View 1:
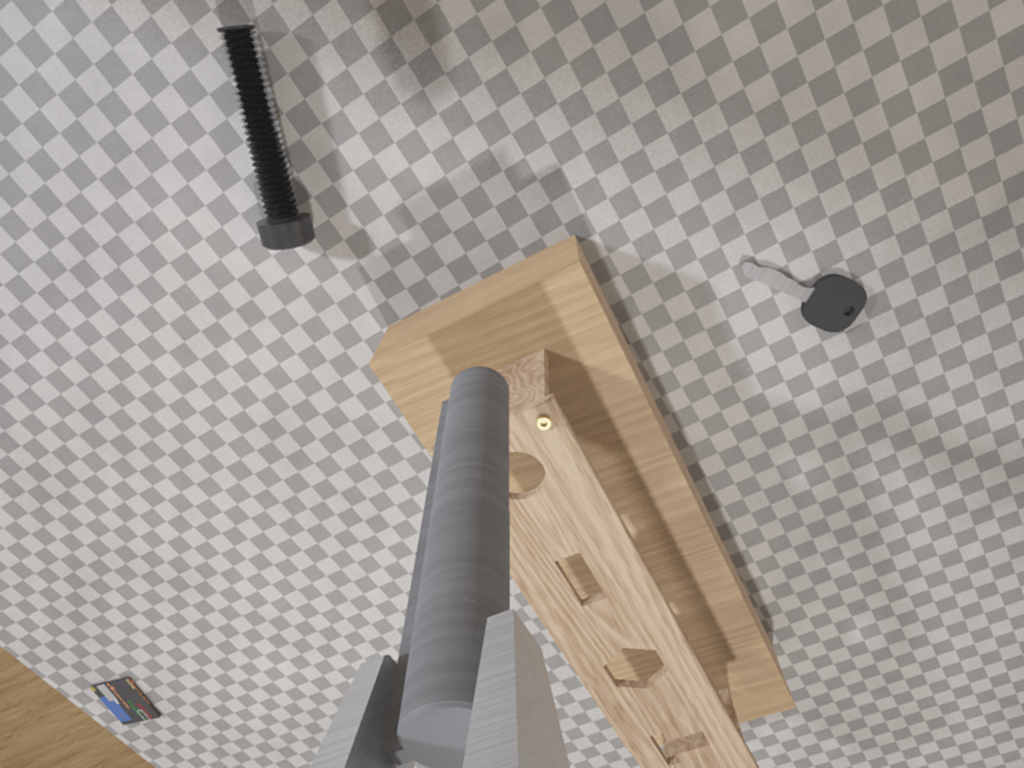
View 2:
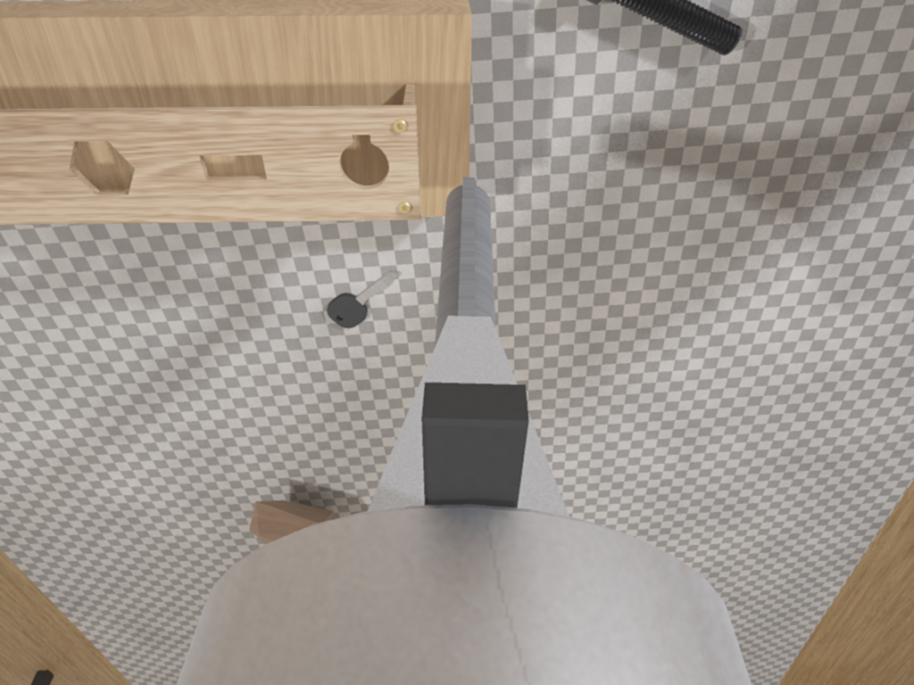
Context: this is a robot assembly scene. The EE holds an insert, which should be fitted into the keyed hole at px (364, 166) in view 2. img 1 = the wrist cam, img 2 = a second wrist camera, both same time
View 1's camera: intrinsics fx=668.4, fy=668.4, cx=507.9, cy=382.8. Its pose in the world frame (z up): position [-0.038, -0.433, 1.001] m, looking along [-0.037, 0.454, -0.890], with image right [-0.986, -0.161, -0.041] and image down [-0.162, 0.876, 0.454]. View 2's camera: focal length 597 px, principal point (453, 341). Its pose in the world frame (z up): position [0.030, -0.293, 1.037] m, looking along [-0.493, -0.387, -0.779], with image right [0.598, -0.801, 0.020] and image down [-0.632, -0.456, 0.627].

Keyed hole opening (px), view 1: (517, 476)
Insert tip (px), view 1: (479, 391)
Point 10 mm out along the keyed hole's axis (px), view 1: (515, 496)
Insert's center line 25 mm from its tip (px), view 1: (475, 447)
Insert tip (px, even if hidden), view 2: (468, 204)
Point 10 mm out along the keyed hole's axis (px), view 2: (361, 178)
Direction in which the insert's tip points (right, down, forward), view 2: [0.03, -0.64, 0.77]
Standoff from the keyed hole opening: 0.0134 m
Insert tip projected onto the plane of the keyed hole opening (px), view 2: (466, 187)
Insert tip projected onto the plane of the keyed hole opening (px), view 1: (483, 368)
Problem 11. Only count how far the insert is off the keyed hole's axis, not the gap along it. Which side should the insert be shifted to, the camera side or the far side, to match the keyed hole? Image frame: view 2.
The camera side, 4.2 mm.
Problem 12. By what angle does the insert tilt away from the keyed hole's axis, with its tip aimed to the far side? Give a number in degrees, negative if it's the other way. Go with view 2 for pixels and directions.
-2
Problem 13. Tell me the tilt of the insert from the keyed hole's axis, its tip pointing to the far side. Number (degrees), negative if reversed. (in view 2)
-2
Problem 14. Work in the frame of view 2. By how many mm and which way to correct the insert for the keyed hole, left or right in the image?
36.0 mm left
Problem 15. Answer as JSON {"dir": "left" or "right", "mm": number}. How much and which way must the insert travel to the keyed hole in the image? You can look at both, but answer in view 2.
{"dir": "left", "mm": 36.0}
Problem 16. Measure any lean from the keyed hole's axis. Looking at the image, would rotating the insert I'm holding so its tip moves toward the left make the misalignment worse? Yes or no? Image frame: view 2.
No
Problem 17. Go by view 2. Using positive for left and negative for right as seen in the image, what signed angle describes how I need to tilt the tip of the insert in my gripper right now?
3°
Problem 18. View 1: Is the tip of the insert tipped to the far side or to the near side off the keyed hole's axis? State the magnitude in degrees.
2° to the near side
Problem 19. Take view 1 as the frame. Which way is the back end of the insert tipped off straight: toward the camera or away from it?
The back end is tipped away from the camera.
